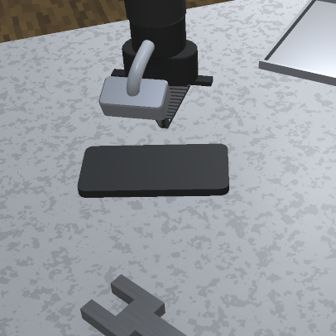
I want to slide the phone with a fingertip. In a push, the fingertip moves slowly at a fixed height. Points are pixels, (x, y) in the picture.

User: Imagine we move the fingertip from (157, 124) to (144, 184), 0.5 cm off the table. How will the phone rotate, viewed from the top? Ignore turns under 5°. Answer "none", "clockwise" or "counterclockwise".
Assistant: counterclockwise
